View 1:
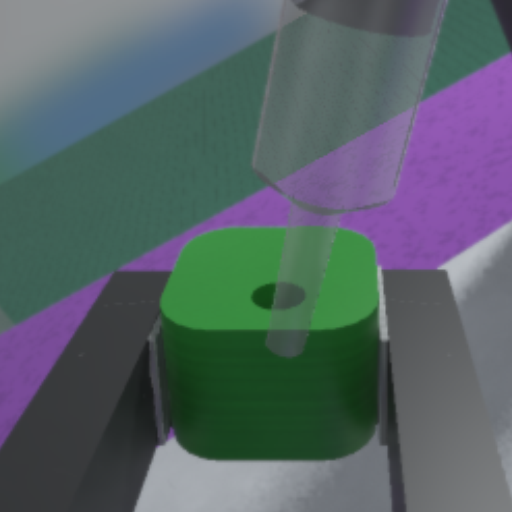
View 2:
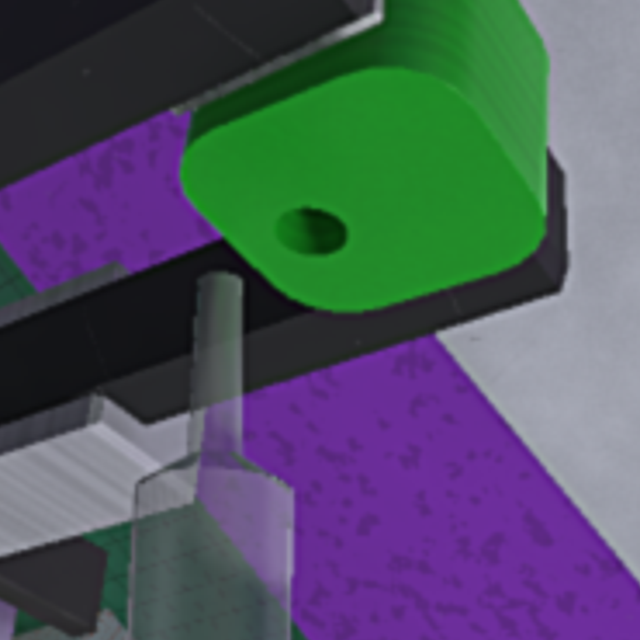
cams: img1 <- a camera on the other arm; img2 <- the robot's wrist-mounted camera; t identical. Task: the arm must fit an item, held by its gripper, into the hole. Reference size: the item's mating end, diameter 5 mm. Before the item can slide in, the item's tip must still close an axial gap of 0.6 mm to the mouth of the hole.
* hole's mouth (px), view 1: [278, 295]
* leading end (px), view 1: [285, 345]
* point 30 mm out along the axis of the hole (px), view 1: [268, 45]
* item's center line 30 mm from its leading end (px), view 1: [347, 75]
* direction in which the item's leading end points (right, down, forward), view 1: [-0.21, 0.90, 0.38]
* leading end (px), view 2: [220, 281]
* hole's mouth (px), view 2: [311, 232]
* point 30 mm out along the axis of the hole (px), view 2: [270, 544]
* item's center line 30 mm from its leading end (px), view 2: [210, 604]
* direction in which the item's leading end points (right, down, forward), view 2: [0.00, -0.96, 0.28]
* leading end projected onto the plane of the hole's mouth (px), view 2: [221, 277]
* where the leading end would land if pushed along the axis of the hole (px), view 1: [285, 349]
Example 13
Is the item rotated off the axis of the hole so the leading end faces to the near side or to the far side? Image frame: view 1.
far side
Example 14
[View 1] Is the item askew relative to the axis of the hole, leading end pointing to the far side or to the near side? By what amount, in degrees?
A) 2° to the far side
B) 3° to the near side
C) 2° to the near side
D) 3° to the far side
D
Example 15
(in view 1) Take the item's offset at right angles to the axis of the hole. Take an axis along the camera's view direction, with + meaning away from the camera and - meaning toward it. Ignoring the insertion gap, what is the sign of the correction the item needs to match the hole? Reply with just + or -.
+
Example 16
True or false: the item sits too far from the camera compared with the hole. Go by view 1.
False
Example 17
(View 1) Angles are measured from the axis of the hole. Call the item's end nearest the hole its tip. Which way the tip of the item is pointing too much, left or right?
It points too much to the left.
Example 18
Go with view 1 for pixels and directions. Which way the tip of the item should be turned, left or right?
It should be turned to the right.
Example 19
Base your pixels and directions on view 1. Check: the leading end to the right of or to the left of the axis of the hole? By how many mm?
right, 0.5 mm
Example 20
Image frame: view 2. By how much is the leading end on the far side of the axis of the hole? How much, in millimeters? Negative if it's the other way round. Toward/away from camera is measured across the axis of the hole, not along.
+8.4
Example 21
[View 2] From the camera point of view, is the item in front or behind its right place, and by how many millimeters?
Behind, 8.4 mm
